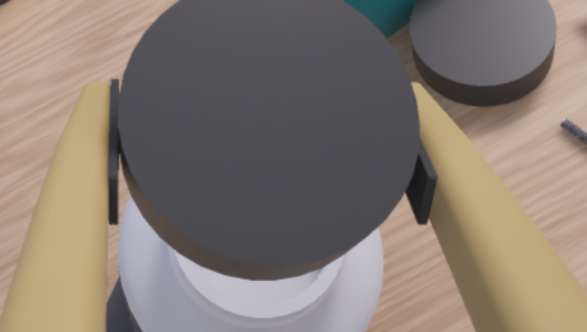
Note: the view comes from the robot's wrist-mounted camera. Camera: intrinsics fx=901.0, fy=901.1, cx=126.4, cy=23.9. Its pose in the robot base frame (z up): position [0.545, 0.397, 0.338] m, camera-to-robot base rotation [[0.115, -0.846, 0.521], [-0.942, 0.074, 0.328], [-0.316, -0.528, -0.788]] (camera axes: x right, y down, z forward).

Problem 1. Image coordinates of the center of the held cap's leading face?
(255, 140)
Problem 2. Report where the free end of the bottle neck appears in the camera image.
(258, 227)
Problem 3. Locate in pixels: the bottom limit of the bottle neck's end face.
(263, 317)
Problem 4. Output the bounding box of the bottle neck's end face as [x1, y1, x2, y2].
[171, 144, 345, 317]
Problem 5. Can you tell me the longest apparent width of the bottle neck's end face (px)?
179 px
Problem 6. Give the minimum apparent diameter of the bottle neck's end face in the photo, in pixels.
169 px
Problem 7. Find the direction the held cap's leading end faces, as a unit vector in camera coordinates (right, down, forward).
[0.00, 0.40, 0.91]
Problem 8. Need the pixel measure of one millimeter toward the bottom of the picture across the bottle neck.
3.7
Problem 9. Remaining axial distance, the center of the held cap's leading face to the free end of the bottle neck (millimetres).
Hard to tell from nearly end-on: probably 55 to 81 mm. A side view would help.
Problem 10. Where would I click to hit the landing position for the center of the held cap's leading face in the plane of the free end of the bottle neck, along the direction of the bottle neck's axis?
(231, 229)
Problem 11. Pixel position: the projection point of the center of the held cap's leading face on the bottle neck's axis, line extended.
(292, 138)
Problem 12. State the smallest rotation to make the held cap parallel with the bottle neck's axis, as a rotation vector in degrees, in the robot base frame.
[-3, 2, 0]
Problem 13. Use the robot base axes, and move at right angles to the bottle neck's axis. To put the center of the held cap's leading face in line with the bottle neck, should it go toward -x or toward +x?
+x
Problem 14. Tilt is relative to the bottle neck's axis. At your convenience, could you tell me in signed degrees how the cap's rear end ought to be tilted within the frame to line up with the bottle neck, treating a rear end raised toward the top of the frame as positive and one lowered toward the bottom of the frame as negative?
+2°
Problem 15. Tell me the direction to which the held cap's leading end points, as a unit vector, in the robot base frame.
[0.13, 0.33, -0.93]
